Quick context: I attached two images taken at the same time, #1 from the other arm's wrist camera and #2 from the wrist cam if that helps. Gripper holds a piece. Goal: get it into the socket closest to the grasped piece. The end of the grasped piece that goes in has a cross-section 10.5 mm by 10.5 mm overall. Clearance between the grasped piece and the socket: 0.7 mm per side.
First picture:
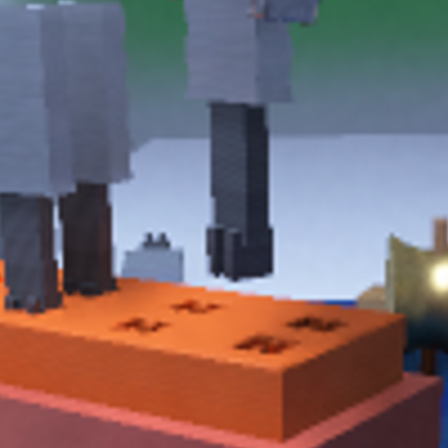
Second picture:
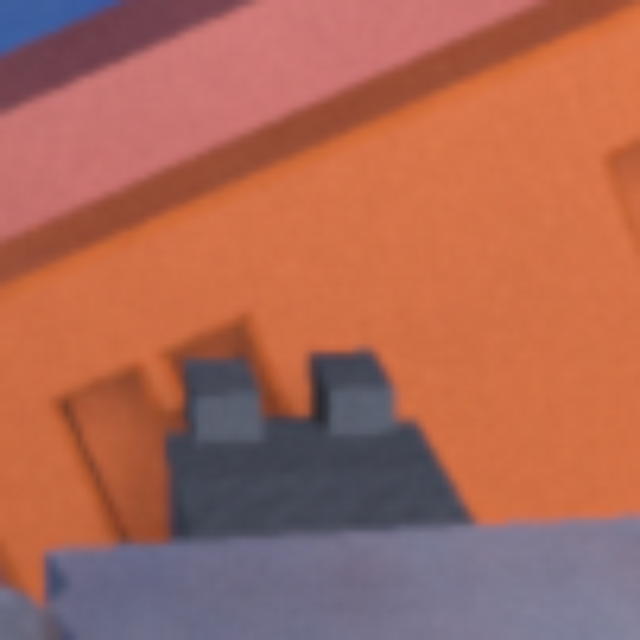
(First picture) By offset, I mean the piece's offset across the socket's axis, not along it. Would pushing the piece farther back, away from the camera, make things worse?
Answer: Yes

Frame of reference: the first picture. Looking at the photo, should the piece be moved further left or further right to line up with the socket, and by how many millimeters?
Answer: Further right, 5.4 mm

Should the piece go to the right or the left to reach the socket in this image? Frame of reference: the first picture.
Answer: The right

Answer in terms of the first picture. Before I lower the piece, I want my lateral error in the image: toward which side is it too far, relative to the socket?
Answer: The left.
